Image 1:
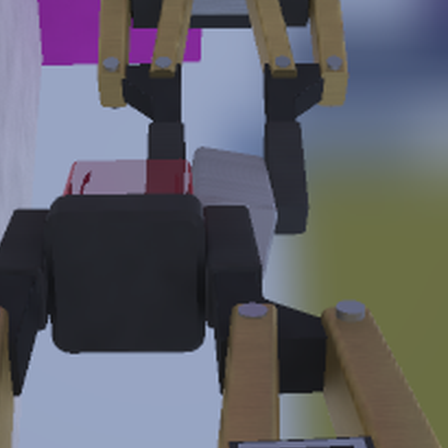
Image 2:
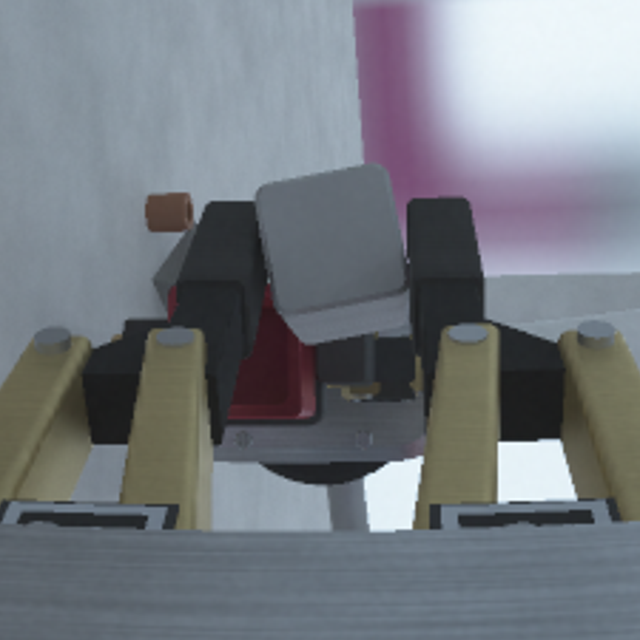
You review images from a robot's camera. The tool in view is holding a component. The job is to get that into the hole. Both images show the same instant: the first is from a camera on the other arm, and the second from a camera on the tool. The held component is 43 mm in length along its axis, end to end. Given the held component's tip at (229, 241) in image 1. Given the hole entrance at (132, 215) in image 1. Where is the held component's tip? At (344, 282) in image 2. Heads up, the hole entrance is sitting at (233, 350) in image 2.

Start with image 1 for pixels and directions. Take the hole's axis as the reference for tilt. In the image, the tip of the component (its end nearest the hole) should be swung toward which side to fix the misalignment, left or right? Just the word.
right

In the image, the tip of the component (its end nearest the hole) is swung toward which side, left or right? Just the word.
left

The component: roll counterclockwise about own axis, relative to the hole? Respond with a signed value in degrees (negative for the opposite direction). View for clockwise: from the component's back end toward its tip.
10

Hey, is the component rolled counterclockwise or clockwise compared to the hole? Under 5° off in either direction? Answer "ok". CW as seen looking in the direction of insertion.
counterclockwise

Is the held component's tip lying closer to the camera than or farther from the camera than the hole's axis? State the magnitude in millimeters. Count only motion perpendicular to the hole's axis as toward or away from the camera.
farther, 11.8 mm

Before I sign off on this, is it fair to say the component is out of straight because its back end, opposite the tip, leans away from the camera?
Yes

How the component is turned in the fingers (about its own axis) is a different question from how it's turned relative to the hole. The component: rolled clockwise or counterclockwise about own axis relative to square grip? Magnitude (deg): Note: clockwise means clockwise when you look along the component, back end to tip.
counterclockwise, 10°

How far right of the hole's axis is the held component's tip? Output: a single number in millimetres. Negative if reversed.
21.1
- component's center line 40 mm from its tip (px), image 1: (224, 188)
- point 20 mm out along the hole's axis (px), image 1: (135, 184)
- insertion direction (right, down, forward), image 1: [0.00, 0.32, -0.95]
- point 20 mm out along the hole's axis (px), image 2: (214, 343)
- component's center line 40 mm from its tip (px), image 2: (332, 242)
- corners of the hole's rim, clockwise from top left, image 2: (179, 296), (288, 294), (289, 405), (179, 405)
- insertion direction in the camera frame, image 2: [0.05, 0.22, 0.97]
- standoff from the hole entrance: 11.2 mm
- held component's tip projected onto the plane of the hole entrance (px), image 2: (348, 289)
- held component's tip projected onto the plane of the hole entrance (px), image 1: (232, 261)

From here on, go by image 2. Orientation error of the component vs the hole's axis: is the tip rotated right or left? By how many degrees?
left, 2°

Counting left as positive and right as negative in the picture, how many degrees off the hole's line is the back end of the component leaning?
-2°
